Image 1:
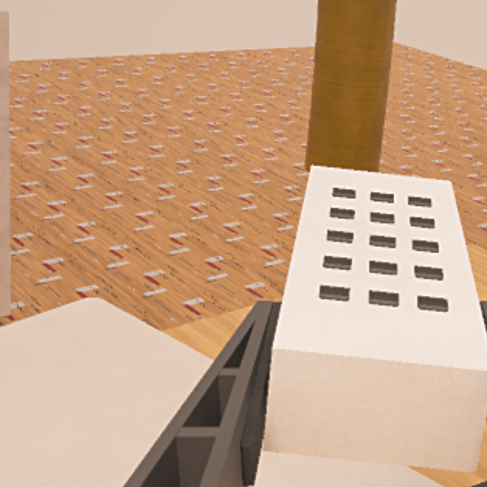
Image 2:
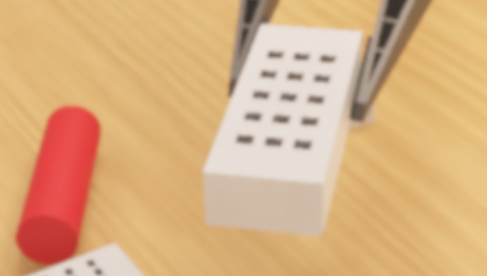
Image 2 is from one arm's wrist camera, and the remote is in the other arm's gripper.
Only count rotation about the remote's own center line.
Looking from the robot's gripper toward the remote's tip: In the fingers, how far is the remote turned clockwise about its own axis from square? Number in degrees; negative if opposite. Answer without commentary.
7
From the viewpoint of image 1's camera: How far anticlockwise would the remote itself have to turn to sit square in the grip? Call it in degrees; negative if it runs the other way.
7
